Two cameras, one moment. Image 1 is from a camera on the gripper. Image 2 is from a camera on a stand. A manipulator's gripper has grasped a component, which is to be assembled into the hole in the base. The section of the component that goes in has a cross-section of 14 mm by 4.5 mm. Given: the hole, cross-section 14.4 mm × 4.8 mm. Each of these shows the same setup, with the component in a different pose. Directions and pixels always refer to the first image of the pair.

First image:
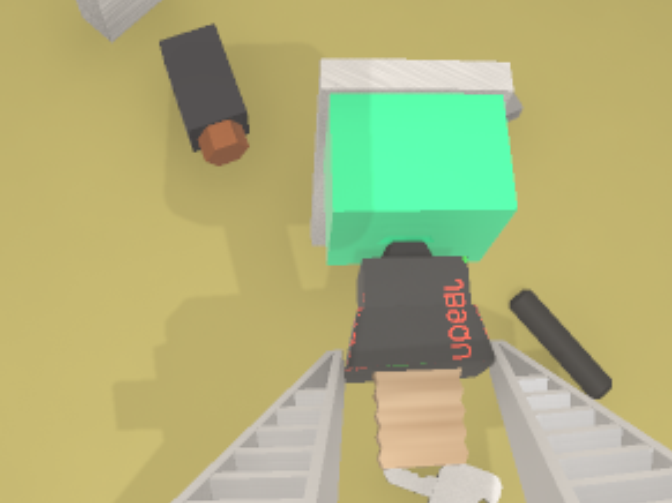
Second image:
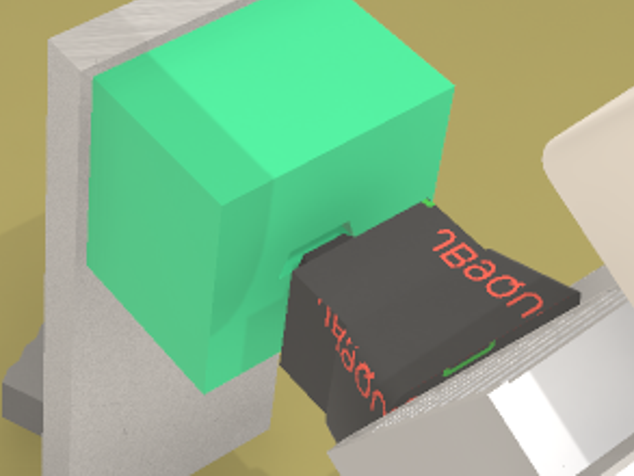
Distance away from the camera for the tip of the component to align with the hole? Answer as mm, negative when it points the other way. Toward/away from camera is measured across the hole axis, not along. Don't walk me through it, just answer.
0.0

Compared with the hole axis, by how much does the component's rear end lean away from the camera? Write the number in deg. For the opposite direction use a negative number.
0

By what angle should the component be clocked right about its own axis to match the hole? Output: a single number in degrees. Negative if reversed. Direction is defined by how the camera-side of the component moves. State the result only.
0

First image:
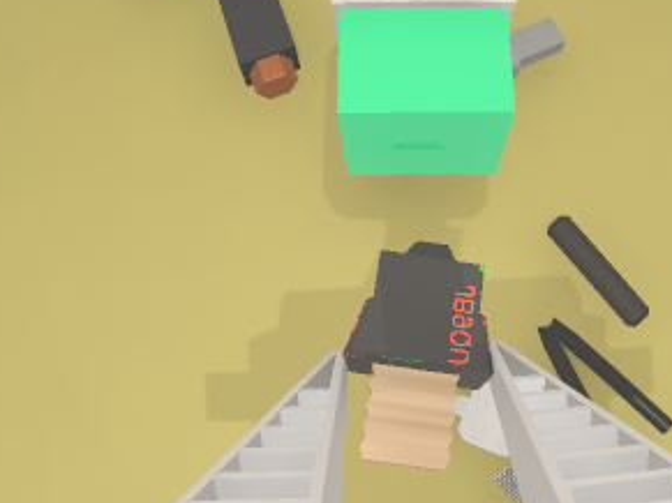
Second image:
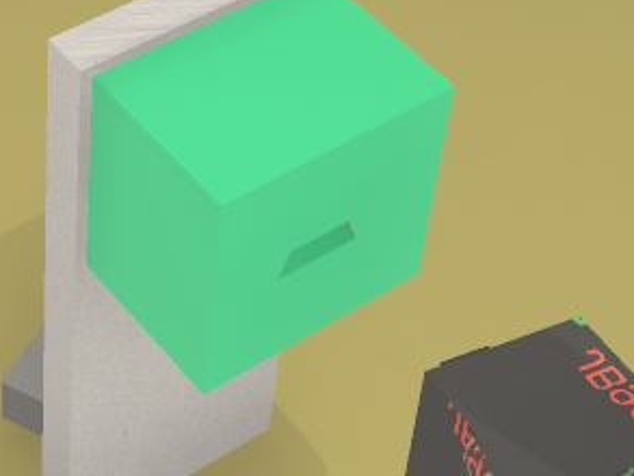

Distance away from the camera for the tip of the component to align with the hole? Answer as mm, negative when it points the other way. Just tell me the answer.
-0.3

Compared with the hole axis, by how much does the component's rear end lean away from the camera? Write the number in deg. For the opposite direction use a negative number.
-4

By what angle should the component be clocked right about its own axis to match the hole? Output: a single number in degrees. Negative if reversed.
-3

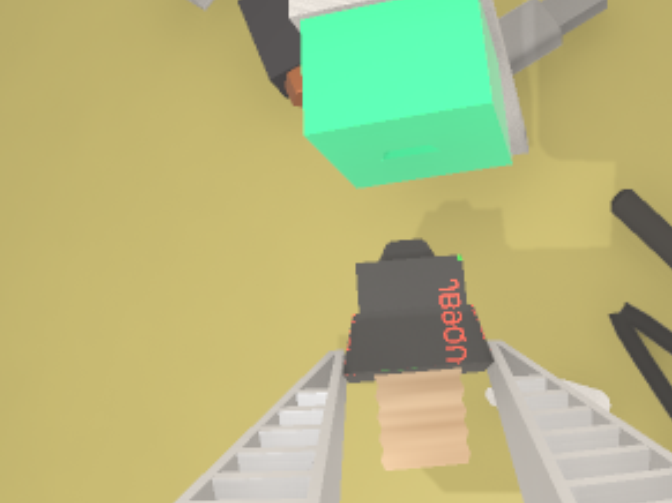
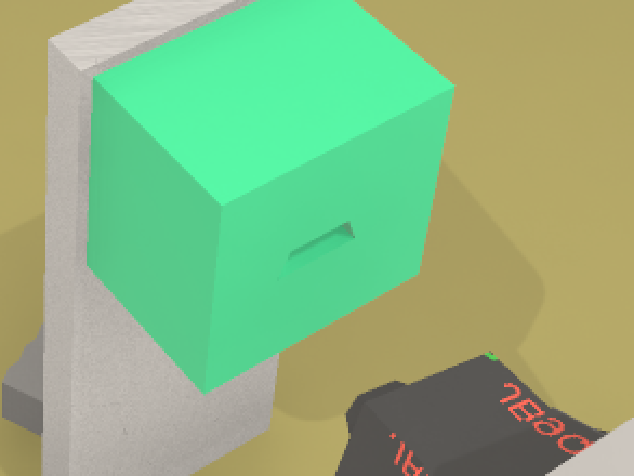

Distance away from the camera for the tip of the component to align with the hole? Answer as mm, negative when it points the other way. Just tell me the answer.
-10.5

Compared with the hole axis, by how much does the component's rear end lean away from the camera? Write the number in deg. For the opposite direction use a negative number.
0

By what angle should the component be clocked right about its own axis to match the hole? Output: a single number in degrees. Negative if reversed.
-14

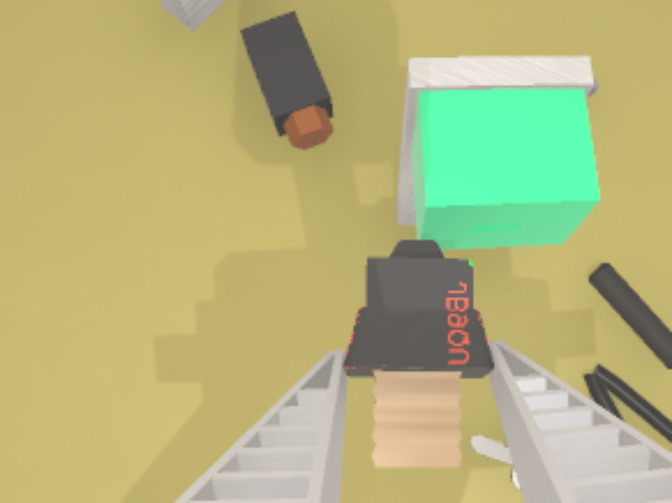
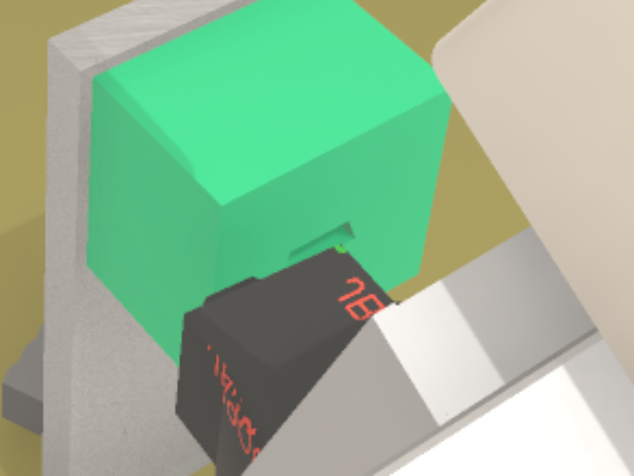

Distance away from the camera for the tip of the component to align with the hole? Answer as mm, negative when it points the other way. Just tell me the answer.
10.6

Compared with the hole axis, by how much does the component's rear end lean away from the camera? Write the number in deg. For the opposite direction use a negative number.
-1

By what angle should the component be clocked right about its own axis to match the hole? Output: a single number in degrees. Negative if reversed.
0
